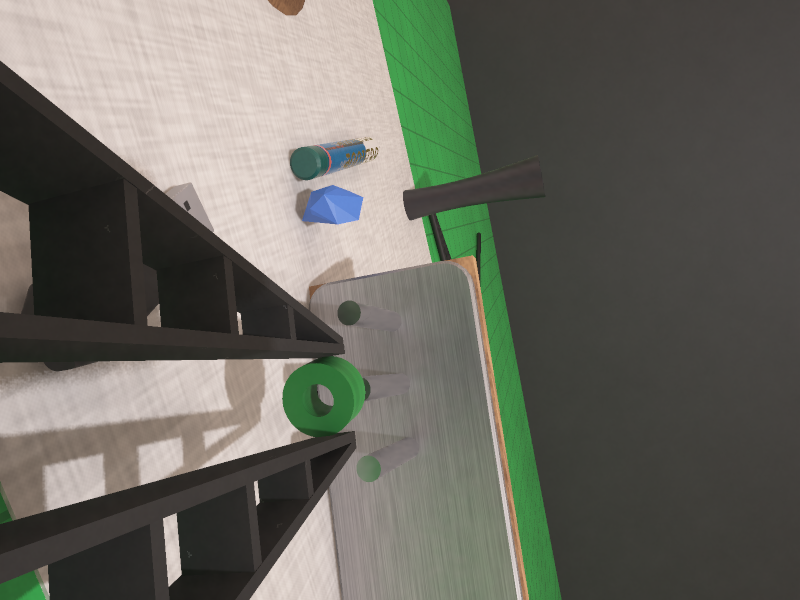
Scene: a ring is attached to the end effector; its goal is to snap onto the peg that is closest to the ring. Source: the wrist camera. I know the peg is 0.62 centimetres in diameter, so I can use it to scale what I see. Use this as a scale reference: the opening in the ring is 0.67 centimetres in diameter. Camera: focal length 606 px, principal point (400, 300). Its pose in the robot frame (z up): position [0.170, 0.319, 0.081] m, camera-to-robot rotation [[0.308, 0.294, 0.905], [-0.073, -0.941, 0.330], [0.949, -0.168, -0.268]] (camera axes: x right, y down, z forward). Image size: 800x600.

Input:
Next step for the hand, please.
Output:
Tilt the ring's back end 11° up in the image and 3° away from the camera, pivoting on its leading end. Shift the ring 1 mm down in the image. Then push it straight on.

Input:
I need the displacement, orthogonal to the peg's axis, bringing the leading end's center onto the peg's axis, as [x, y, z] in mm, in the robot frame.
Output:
[0.1, -0.6, -0.1]

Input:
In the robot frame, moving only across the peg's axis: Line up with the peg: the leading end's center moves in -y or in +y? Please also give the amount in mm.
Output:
1 mm -y

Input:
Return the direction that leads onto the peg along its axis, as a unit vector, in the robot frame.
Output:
[0.98, 0.21, 0.00]

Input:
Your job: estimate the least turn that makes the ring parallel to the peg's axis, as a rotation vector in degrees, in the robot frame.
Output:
[1, -3, -11]
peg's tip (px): (358, 389)
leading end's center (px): (331, 390)
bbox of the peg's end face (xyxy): [346, 376, 370, 402]
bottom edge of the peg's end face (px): (360, 402)
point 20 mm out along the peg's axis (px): (325, 394)
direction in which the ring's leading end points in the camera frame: [0.21, -0.08, 0.98]
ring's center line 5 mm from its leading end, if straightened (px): (322, 391)
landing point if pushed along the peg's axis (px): (358, 387)
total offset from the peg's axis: 1 mm
